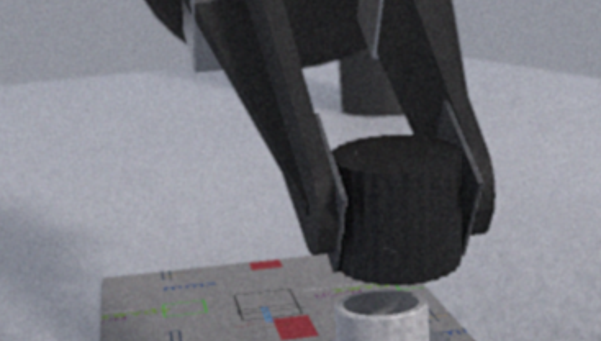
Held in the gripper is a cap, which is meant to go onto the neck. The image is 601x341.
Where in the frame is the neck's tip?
(380, 303)
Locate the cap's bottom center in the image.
(397, 260)
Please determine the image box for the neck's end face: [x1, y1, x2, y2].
[334, 288, 427, 318]
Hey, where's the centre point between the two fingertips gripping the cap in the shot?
(406, 229)
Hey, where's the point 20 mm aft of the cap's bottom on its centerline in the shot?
(396, 165)
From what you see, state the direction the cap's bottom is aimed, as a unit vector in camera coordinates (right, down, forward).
[0.02, 0.90, 0.44]
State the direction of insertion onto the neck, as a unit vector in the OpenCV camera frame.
[0.05, 0.94, 0.34]
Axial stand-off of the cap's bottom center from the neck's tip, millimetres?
7 mm
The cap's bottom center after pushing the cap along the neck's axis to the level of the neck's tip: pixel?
(399, 293)
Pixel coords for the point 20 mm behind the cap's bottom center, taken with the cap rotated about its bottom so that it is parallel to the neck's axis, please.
(393, 162)
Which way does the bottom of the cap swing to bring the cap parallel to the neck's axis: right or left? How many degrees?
Right, 1.6°
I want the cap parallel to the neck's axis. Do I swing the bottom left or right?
Right
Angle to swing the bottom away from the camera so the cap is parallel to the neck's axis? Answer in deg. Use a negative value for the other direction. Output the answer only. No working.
-6.5
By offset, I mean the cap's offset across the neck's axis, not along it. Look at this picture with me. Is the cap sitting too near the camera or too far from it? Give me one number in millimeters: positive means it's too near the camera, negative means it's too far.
-5 mm
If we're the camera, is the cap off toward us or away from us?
away from us
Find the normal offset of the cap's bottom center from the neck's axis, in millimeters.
7 mm
